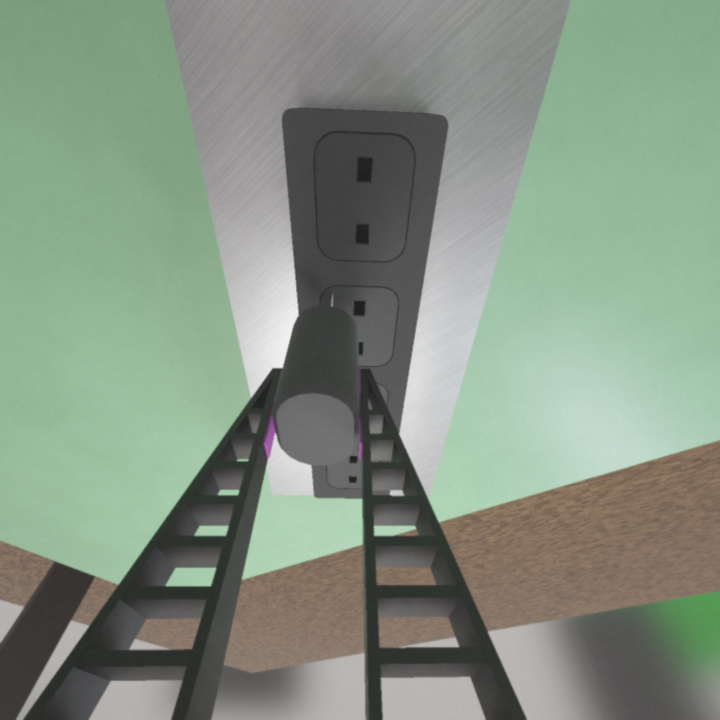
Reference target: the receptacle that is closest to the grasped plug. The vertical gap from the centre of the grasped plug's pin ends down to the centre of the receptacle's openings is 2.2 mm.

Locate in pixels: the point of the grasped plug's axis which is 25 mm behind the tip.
(325, 353)
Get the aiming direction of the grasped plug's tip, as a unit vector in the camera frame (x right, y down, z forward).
[-0.01, -0.64, 0.77]
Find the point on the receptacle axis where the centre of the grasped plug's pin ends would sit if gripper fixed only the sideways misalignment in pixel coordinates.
(358, 332)
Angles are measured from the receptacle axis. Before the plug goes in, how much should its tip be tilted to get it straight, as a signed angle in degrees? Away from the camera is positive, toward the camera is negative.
+2°
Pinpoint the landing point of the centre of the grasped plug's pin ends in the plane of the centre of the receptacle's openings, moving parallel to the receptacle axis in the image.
(329, 316)
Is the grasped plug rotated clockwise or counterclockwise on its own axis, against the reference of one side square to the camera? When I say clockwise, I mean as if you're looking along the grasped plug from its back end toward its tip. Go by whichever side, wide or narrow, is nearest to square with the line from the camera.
counterclockwise
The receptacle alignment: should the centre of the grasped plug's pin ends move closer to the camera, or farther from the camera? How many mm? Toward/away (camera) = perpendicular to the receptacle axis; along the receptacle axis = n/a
6 mm farther
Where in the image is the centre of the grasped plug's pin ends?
(329, 319)
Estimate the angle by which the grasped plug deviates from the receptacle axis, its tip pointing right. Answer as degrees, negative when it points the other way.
0
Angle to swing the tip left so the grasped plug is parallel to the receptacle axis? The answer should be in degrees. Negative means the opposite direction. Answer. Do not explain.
0
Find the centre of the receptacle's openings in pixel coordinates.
(358, 329)
